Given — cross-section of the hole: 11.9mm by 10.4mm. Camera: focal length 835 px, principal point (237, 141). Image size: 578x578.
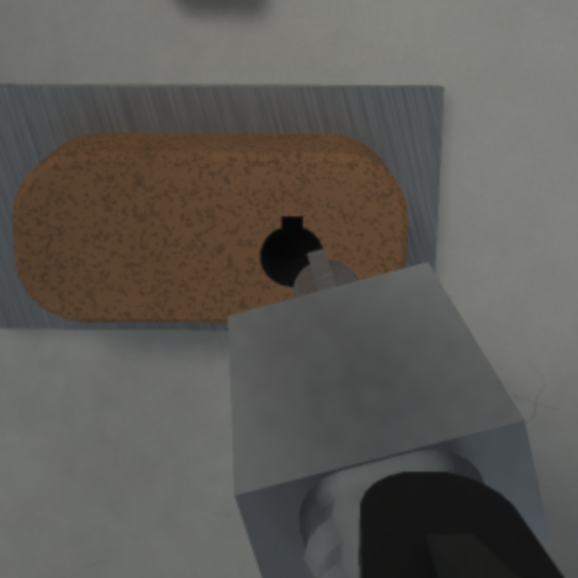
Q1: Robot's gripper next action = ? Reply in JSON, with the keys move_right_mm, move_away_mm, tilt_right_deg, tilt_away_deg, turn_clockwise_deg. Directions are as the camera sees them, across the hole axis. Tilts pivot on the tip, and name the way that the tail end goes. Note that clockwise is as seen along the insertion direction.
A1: {"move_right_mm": -4.1, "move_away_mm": 0.8, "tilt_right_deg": -2, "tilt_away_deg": -5, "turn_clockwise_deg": 16}
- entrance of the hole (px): (291, 256)
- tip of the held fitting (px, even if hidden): (326, 288)
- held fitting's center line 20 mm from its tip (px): (348, 363)
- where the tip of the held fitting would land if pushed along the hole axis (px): (316, 247)
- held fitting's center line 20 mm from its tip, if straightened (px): (341, 351)
